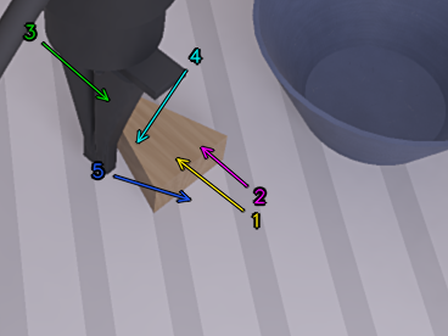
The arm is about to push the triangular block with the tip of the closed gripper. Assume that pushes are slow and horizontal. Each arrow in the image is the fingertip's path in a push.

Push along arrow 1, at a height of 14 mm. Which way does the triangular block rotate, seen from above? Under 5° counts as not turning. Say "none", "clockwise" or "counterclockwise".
none
